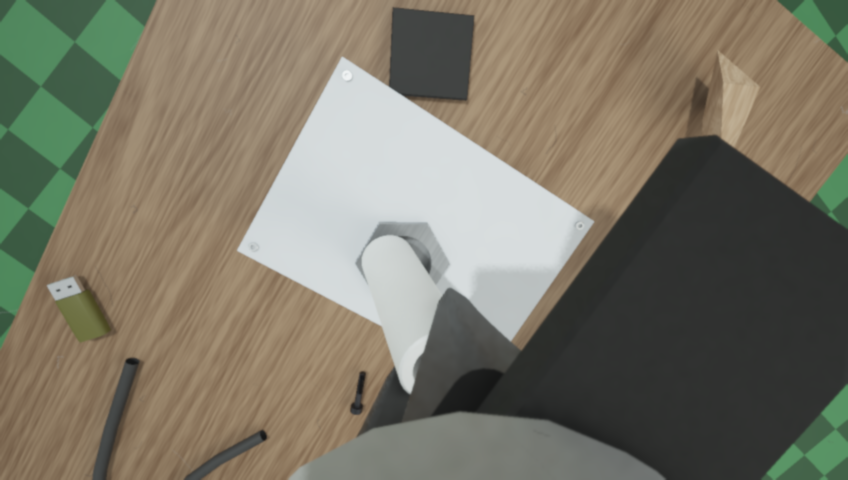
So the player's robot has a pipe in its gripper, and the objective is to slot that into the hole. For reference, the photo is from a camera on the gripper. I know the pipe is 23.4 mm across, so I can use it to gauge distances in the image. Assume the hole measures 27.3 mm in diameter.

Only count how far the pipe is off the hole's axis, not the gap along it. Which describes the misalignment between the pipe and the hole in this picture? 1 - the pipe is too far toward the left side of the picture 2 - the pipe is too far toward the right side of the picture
1

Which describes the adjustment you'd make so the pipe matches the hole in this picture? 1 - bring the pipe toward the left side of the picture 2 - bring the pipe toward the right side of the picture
2

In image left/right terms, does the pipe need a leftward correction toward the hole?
No

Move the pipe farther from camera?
Yes

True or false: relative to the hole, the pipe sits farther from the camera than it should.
False

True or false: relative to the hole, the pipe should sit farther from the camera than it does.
True

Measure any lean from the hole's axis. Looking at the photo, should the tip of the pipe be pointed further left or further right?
It should be pointed further right.

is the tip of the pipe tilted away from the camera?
no

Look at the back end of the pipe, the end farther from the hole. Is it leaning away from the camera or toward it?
Away
